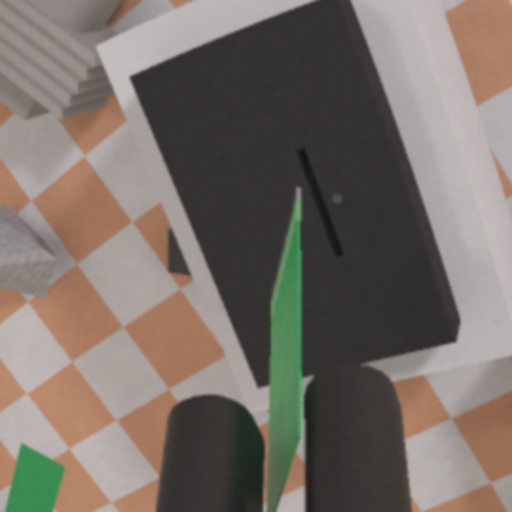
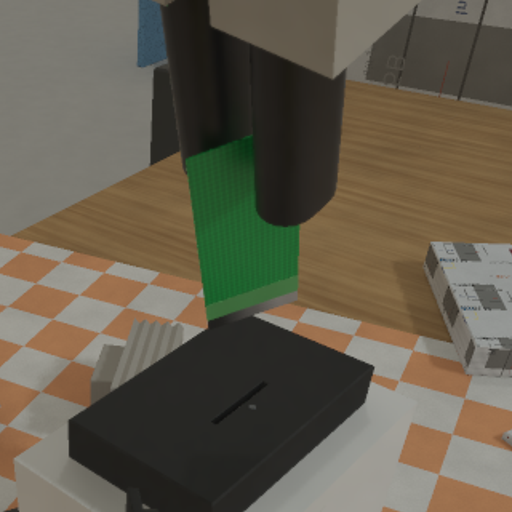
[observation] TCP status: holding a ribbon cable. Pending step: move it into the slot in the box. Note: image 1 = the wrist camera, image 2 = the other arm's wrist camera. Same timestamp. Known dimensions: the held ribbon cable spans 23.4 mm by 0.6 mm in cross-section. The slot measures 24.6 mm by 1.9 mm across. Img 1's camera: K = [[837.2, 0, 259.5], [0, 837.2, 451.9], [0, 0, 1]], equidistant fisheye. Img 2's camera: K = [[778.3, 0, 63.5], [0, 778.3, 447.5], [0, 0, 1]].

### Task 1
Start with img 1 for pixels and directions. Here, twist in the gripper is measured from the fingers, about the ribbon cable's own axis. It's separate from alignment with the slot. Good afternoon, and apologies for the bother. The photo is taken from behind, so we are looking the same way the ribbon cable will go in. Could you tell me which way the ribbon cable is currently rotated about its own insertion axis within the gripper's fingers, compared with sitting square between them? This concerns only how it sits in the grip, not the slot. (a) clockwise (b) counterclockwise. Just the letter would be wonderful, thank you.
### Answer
a
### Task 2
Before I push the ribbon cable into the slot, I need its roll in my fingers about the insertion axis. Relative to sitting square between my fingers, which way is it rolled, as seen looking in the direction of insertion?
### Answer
Clockwise
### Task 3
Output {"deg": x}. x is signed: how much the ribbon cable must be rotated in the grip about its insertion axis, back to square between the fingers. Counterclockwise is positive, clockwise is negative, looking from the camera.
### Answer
{"deg": 28}
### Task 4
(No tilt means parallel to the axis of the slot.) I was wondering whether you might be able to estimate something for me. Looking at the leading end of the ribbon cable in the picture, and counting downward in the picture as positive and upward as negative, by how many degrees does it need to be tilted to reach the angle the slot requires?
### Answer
+19°
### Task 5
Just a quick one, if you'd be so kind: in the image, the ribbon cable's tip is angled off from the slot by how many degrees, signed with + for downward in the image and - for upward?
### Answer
-19°
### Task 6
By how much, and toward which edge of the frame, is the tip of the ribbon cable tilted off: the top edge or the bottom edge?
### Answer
19° toward the top edge
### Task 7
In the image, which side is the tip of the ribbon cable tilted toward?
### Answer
Left
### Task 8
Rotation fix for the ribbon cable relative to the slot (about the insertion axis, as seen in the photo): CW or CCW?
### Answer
CCW
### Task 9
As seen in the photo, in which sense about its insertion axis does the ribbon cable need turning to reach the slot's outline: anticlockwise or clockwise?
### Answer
anticlockwise
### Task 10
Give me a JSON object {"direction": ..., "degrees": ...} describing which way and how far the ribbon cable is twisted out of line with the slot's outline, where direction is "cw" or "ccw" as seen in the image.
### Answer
{"direction": "cw", "degrees": 35}
